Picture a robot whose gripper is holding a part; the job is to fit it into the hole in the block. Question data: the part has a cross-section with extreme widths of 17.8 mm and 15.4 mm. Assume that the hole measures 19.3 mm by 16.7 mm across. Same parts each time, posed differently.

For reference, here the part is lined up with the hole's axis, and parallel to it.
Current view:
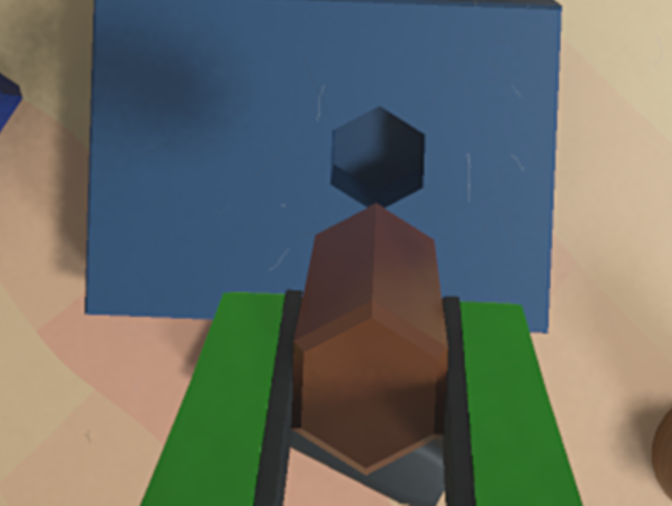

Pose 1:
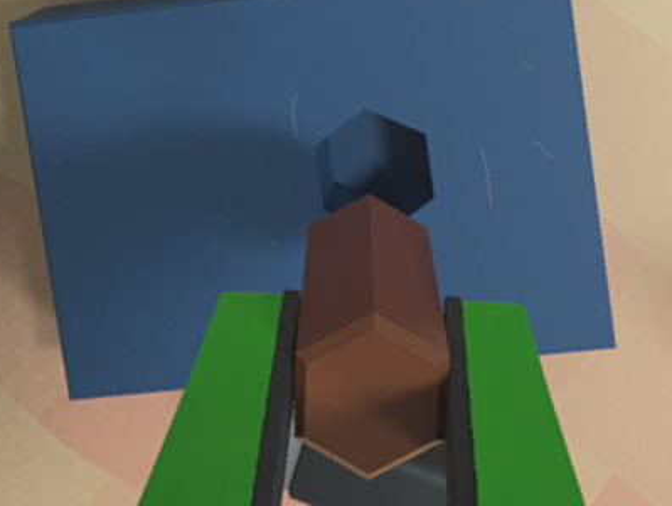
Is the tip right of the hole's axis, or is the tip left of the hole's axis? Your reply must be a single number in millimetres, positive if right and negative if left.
1.7
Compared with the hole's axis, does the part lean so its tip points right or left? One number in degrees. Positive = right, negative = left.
-6

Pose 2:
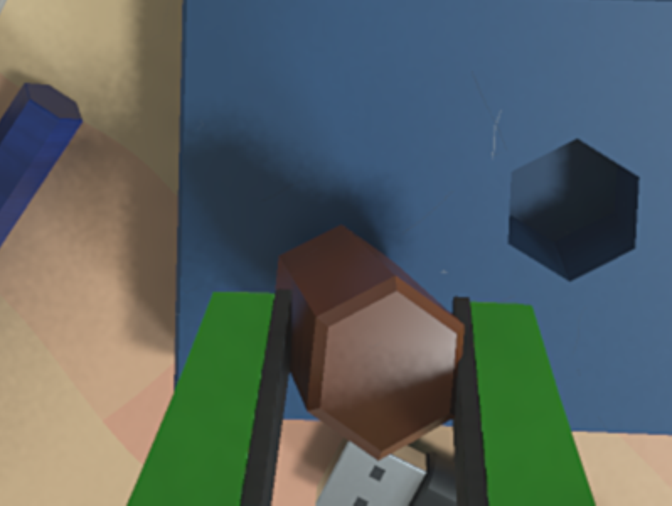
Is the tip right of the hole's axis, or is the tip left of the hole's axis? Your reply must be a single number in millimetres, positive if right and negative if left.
-32.5
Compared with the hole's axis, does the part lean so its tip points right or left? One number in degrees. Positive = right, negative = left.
-14
